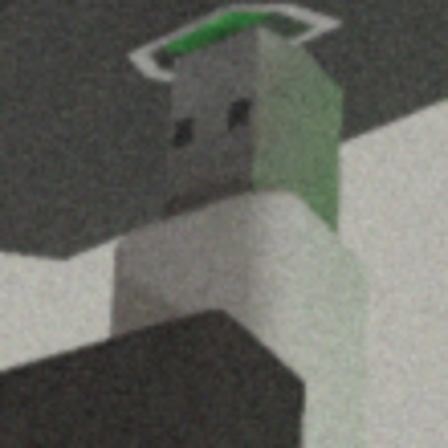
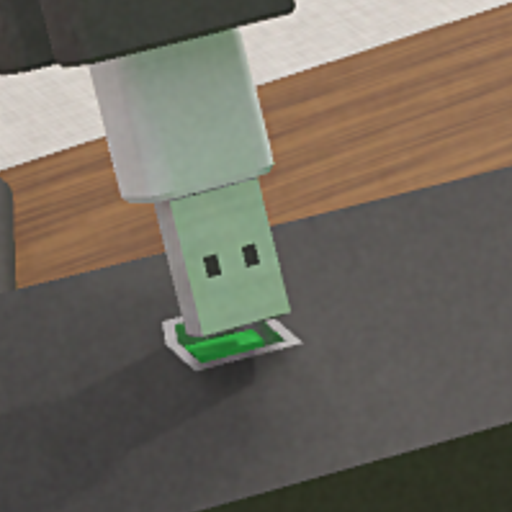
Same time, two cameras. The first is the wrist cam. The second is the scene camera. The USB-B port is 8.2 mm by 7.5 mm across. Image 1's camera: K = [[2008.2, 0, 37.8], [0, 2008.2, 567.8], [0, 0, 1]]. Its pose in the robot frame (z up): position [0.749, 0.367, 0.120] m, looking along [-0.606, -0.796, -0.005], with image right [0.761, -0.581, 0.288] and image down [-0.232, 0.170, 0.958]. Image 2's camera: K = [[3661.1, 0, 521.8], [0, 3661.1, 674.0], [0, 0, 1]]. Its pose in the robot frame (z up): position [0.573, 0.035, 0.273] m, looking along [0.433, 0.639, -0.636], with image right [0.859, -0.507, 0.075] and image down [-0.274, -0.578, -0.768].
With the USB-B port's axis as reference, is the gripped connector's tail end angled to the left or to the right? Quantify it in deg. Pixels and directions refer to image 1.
13 deg left
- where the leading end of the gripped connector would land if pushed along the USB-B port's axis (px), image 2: [234, 342]
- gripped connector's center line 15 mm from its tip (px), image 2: [190, 152]
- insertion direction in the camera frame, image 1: [-0.21, -0.97, 0.11]
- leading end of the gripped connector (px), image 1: [249, 75]
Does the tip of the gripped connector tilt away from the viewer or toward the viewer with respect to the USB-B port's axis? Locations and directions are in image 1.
away
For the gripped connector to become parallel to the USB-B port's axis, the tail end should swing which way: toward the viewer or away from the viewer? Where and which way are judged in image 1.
away
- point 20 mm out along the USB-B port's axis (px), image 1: [303, 383]
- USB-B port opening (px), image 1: [225, 43]
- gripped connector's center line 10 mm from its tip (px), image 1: [242, 222]
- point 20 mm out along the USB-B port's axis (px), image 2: [214, 119]
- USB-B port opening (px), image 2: [224, 334]
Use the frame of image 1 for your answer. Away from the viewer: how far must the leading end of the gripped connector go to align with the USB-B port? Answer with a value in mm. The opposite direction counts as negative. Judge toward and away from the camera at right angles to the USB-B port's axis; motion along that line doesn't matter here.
-1.5
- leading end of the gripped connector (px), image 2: [233, 325]
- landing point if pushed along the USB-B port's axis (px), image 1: [242, 47]
